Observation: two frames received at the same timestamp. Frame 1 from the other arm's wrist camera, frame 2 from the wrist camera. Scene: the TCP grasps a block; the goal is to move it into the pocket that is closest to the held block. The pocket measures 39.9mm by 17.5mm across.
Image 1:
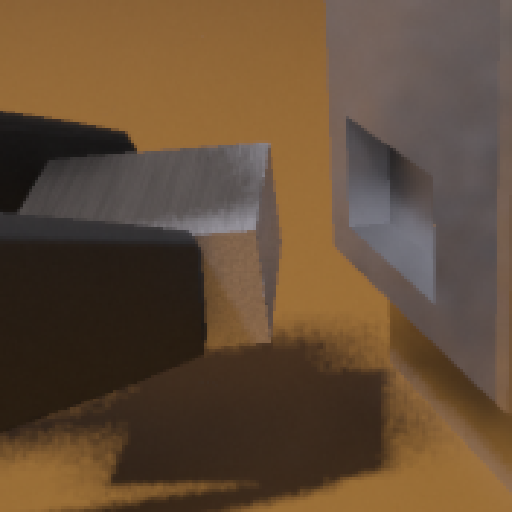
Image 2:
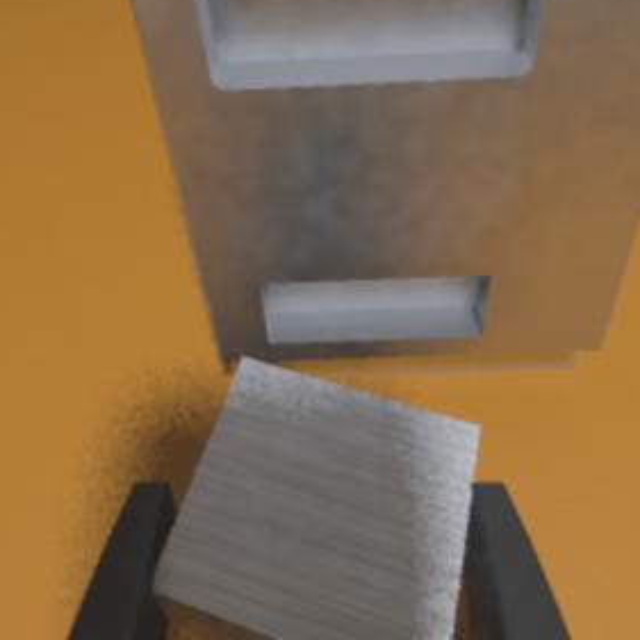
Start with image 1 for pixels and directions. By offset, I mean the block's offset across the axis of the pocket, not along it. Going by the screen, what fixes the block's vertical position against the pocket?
Bring it higher
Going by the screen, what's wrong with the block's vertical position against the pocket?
It's low
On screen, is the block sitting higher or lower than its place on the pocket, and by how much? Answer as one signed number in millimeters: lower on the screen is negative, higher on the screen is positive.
-2.9 mm
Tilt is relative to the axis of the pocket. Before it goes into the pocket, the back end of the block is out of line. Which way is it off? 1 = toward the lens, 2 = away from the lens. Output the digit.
2
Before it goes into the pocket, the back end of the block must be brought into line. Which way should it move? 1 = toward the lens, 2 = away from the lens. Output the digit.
1
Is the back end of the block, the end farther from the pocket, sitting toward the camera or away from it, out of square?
Away from it
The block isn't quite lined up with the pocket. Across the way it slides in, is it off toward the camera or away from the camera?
away
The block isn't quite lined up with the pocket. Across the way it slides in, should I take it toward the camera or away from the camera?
toward
